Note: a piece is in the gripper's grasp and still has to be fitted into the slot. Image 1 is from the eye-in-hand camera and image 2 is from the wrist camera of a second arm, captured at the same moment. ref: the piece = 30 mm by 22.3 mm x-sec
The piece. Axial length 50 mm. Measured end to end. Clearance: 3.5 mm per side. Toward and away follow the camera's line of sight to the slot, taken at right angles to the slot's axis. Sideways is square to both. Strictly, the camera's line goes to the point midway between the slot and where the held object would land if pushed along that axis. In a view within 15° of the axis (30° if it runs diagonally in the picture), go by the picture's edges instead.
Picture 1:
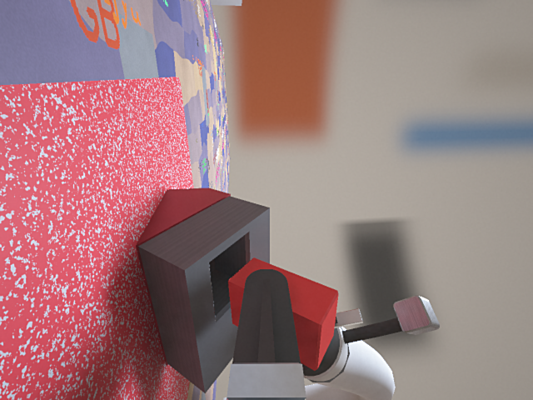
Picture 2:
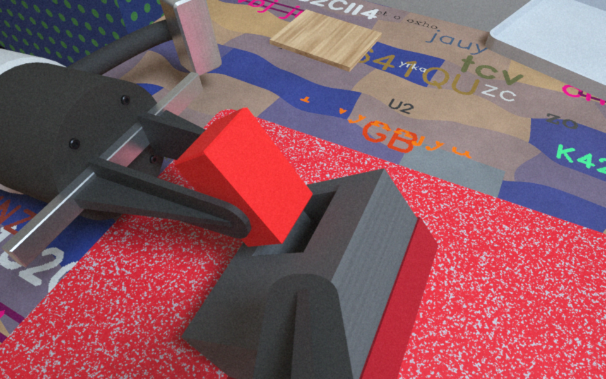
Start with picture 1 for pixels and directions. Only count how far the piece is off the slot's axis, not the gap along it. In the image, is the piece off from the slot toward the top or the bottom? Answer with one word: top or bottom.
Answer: bottom
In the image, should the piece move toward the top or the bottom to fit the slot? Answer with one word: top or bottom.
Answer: top
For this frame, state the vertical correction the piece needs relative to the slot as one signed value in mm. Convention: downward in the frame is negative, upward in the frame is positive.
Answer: +4 mm
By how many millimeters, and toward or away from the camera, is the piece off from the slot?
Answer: 5 mm away from the camera.
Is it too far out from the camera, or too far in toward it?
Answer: Too far out from the camera, 5 mm.
